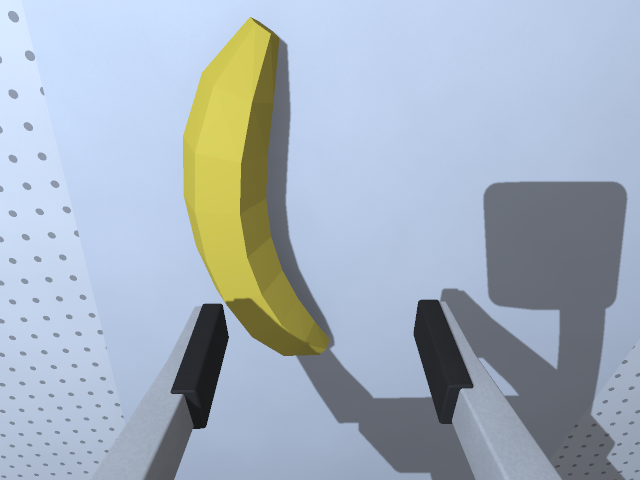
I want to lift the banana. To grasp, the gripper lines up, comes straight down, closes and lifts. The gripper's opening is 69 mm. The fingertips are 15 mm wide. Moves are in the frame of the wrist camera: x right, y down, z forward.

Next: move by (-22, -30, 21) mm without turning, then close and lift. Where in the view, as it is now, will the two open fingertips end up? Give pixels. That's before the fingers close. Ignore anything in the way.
(184, 239) and (350, 236)

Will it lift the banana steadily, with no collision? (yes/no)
yes
